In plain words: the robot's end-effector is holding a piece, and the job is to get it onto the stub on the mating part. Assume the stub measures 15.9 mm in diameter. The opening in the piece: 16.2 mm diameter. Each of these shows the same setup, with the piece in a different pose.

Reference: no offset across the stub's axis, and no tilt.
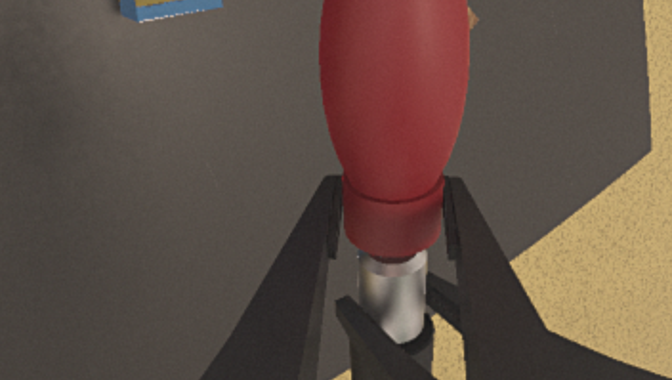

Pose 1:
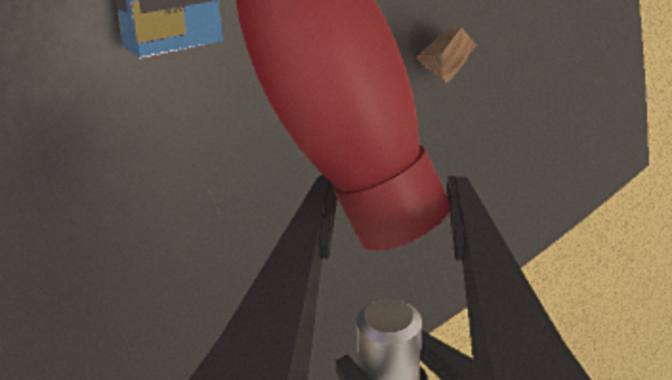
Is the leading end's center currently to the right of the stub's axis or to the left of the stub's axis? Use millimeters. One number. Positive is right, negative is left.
4
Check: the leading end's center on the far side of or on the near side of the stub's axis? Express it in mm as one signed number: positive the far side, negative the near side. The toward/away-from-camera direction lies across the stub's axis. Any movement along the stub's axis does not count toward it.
1
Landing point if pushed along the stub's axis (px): (404, 313)

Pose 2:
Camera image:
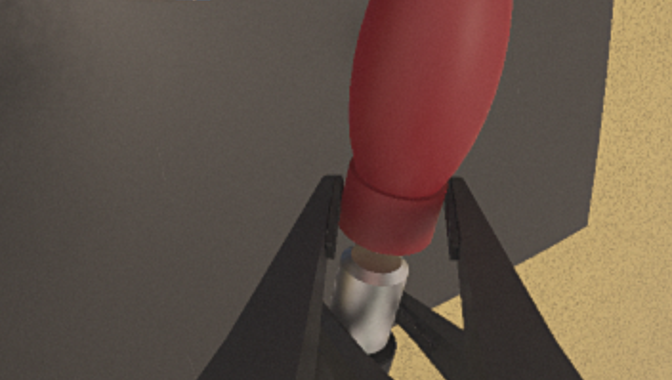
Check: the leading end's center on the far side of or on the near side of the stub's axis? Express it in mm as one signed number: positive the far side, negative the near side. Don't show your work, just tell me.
0
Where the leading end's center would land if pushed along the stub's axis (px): (376, 257)

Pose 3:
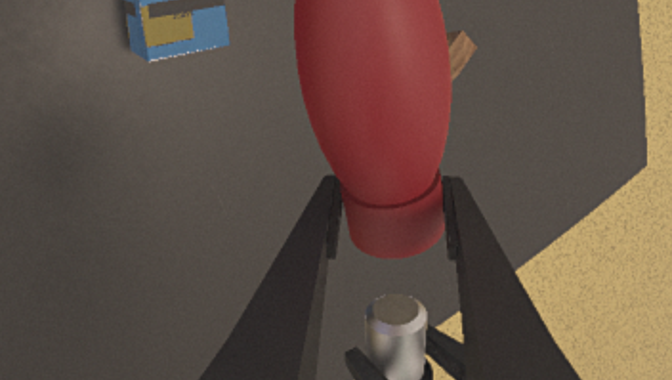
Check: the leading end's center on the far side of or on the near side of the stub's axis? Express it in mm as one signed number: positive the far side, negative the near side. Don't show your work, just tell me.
-5
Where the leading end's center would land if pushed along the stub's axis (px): (395, 322)

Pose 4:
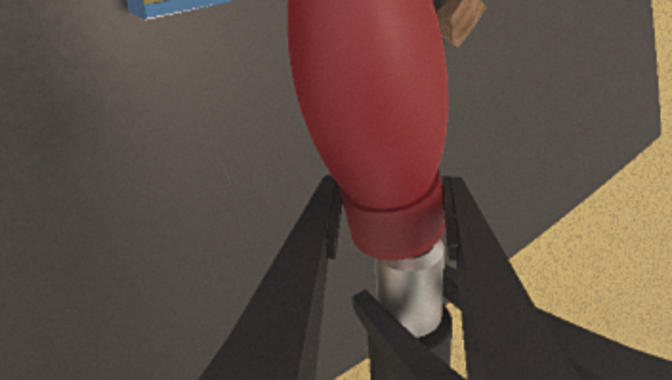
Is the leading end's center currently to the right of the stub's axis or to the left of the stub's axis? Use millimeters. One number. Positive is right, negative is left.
-2
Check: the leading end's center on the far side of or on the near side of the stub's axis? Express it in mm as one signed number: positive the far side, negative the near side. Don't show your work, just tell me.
0
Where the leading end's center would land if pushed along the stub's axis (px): (398, 241)

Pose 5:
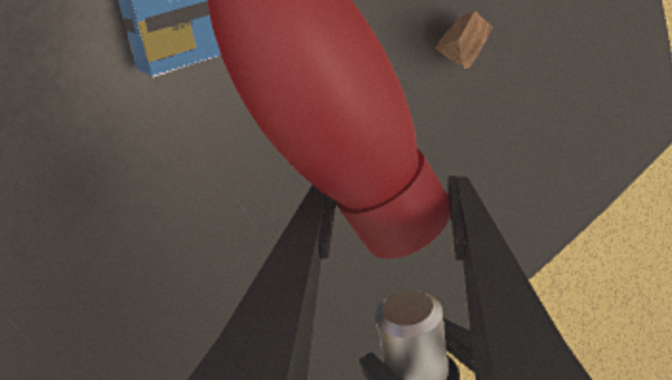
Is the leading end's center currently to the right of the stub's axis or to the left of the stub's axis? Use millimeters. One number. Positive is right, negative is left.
3
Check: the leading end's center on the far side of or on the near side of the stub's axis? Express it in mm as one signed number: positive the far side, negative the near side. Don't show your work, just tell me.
5
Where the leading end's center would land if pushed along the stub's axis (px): (417, 291)

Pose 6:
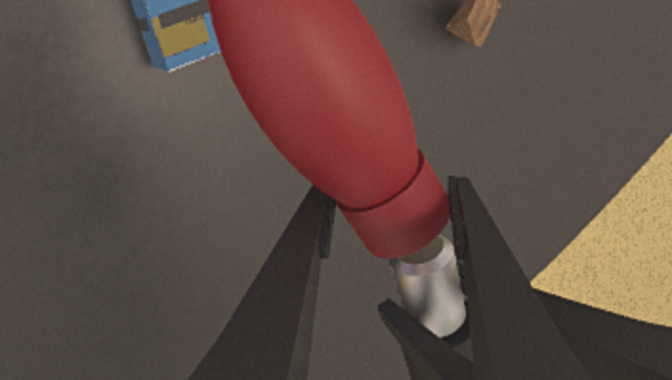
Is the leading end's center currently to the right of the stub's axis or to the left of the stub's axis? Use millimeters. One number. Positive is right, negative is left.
-1
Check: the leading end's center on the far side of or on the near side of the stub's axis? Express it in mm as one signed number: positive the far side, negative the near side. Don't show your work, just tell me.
-6
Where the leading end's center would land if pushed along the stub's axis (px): (418, 263)

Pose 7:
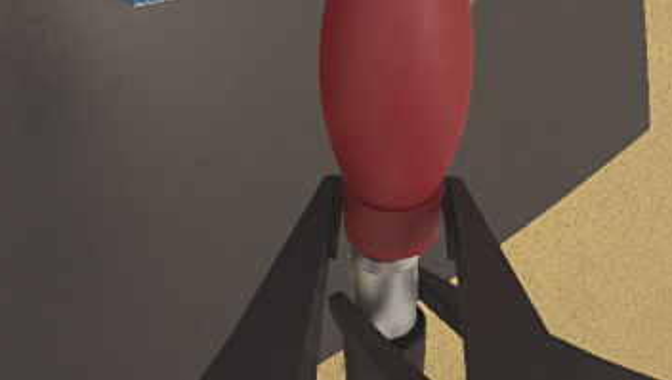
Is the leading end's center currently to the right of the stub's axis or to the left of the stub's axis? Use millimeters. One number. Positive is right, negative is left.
2
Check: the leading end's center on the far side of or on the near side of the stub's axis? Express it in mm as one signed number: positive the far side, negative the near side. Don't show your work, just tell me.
0
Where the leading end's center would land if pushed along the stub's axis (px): (391, 245)
